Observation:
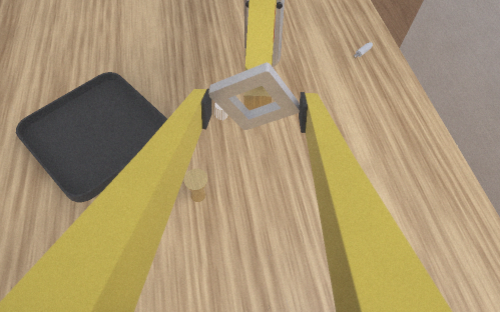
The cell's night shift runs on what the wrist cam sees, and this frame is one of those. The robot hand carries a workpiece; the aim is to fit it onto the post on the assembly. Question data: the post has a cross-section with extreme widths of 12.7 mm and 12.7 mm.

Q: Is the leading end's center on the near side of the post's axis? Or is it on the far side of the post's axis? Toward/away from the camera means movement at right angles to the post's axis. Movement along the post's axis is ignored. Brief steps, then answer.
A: Leading end at [255, 94], post at [257, 105]
Gap along the axis ≈ 6.9 mm
Pushed straight on, it lands at [256, 82]
Its miss has a component of 22.0 px to the near side
Scale that way ≈ 1.48 px/mm
Offset = 22.0 / 1.48 = 14.9 mm
So: Near side
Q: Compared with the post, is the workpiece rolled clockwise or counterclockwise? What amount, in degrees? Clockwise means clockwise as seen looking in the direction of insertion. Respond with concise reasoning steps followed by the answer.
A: Across its leading end, its midline runs from [227, 104] to [285, 83]
Matched to the post, that would run from [222, 93] to [289, 95]
So it's rolled about 31° counterclockwise
So: Counterclockwise, 31°
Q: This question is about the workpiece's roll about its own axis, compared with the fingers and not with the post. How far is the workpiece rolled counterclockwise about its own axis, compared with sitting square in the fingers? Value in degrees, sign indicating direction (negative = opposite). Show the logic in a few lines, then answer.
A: Across its leading end, its midline runs from [227, 104] to [285, 83]
Square in the fingers, that would run from [222, 93] to [289, 95]
So it's rolled about 31° counterclockwise
So: 31
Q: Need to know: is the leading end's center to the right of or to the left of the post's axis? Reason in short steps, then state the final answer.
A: Leading end at [255, 94], post at [257, 105]
Gap along the axis ≈ 6.9 mm
Pushed straight on, it lands at [256, 82]
Its miss has a component of 2.6 px left
Scale that way ≈ 2.2 px/mm
Offset = 2.6 / 2.2 = 1.2 mm
So: Left
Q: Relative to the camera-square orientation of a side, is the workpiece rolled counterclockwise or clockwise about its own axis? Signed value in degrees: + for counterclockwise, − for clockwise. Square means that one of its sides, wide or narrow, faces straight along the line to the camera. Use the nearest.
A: 33
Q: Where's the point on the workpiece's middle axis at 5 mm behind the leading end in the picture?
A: [255, 103]
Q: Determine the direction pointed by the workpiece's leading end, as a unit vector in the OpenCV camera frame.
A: [0.03, -0.78, 0.63]
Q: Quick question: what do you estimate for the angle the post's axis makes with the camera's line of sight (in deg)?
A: 49°
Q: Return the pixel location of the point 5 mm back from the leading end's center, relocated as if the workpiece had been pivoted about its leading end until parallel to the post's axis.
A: [254, 103]
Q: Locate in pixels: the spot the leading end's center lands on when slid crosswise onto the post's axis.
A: [256, 116]
